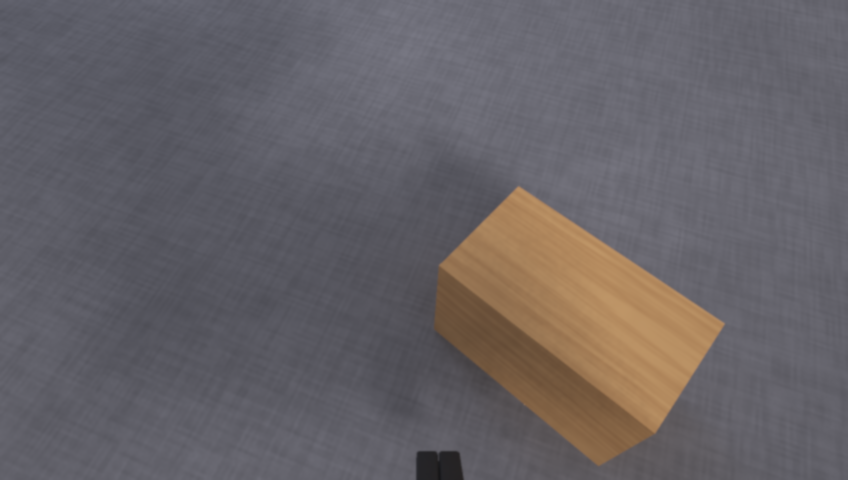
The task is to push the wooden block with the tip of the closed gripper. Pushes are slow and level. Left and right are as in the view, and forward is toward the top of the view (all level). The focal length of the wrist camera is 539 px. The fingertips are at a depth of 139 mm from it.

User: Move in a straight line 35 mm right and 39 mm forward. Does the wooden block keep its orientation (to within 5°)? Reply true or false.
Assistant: true

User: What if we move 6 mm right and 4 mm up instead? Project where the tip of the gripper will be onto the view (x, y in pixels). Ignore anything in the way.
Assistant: (463, 472)
